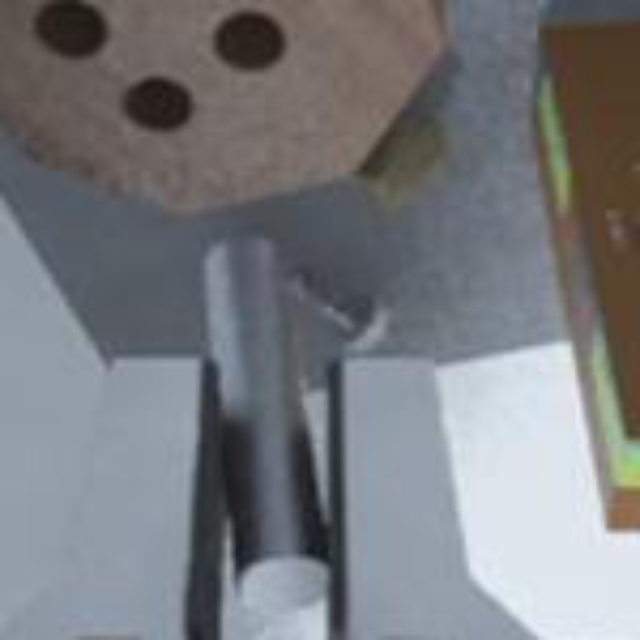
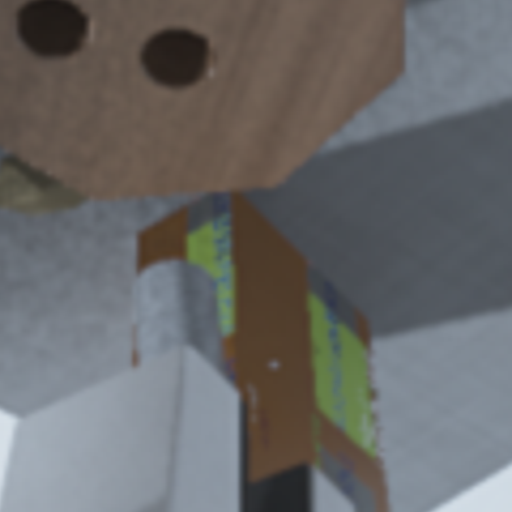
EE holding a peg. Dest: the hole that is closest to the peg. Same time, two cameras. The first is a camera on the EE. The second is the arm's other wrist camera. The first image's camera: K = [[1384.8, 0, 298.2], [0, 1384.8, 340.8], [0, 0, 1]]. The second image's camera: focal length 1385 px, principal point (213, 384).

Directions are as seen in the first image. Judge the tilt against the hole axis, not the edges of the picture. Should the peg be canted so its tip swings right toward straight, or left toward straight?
Right
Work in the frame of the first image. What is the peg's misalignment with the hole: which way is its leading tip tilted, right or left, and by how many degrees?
Left, 5.4 degrees
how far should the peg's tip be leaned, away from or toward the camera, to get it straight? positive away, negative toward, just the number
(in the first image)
-2.3°
